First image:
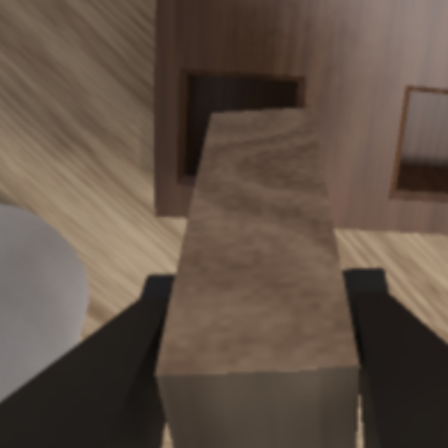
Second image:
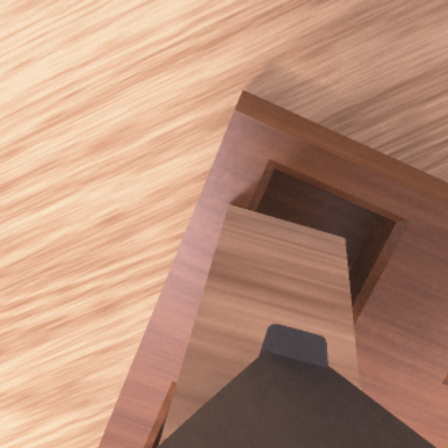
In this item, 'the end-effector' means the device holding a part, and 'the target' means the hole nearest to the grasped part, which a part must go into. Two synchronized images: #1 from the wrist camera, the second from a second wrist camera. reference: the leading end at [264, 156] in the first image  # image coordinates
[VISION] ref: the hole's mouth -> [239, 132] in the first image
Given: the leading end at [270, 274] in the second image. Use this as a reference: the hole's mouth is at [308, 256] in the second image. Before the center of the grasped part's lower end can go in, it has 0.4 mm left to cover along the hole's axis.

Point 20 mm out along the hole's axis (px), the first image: [232, 170]
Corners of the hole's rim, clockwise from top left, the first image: [186, 76], [298, 83], [289, 186], [184, 178]
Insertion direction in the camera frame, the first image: [-0.02, -0.42, 0.91]
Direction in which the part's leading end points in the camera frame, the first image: [-0.05, -0.42, 0.91]
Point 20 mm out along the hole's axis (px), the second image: [309, 303]
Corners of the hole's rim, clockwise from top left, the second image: [274, 171], [397, 225], [340, 334], [223, 286]
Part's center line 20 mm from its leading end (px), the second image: [264, 325]
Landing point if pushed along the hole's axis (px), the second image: [270, 273]
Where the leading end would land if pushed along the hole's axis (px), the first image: [264, 155]

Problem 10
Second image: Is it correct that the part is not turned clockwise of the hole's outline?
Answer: Yes

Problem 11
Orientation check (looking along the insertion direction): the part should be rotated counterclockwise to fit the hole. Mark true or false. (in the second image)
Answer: False

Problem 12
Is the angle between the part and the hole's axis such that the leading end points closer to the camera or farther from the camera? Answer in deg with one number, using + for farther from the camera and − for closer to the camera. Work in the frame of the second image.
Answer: -1

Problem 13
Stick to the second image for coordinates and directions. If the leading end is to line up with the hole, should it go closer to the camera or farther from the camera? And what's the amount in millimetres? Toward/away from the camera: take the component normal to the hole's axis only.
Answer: Closer, 3.6 mm

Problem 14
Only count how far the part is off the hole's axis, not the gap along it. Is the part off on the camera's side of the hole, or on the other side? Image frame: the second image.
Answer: the other side
